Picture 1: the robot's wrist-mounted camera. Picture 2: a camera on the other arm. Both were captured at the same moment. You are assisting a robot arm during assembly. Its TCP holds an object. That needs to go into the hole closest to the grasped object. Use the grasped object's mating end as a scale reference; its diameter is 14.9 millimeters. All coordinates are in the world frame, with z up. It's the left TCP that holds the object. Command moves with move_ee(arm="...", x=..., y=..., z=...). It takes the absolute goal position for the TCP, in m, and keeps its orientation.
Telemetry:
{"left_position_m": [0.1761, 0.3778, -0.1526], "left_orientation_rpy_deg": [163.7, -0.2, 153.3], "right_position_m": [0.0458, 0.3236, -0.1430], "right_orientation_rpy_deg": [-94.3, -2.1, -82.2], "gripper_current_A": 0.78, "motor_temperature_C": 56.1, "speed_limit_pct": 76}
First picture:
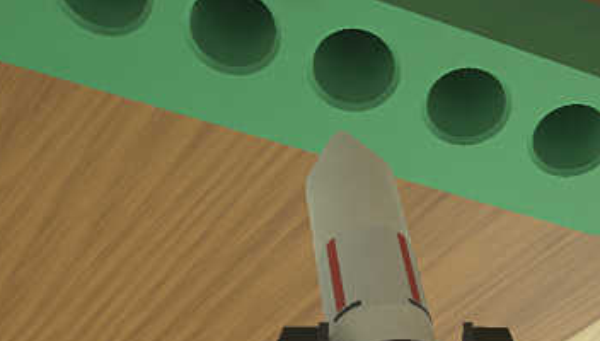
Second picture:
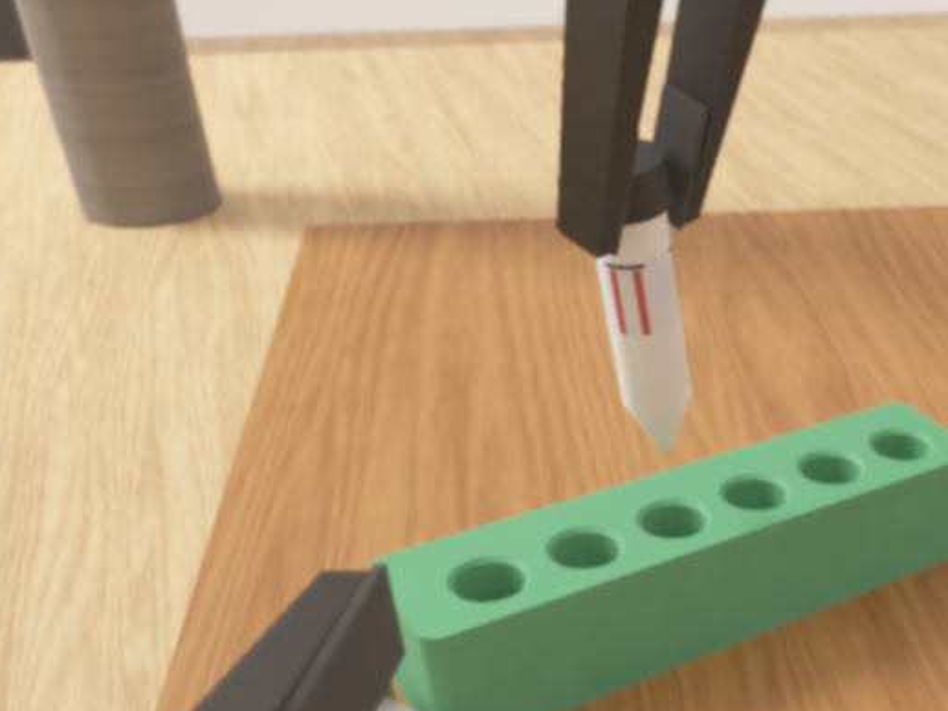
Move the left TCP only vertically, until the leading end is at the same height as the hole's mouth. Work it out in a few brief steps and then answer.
Now at [0.1761, 0.3778, -0.1526]
Move by [0.0000, 0.0000, -0.0172]
x: 0.1761 + 0.0000 = 0.1761
y: 0.3778 + 0.0000 = 0.3778
z: -0.1526 - 0.0172 = -0.1698
=> move_ee(arm="left", x=0.1761, y=0.3778, z=-0.1698)

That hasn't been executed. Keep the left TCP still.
move_ee(arm="left", x=0.1761, y=0.3778, z=-0.1526)
